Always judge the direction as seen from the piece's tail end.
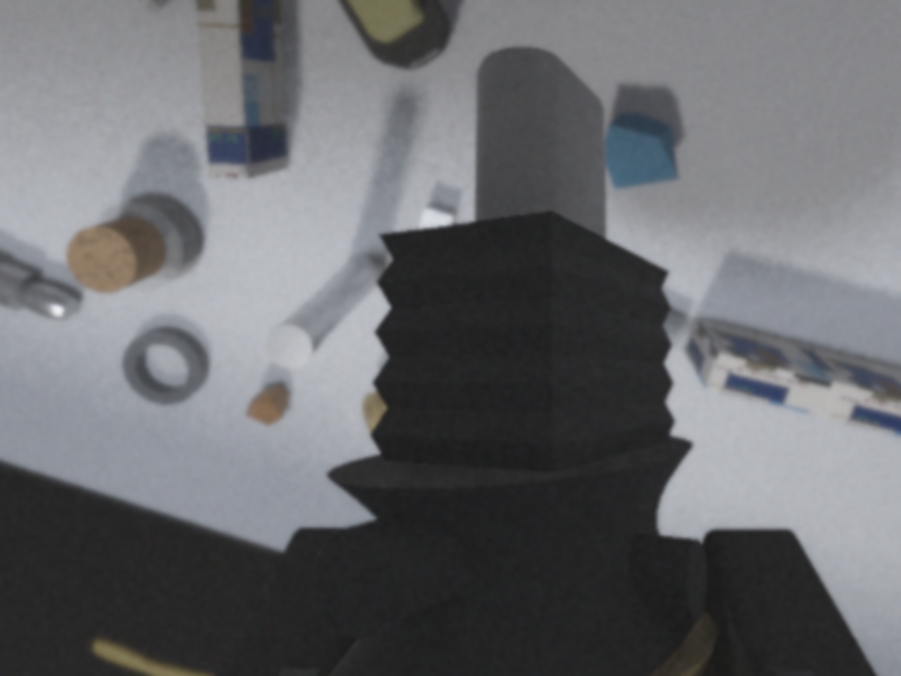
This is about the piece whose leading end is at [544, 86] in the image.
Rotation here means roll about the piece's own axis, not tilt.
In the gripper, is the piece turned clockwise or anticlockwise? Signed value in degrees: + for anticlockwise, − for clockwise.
28
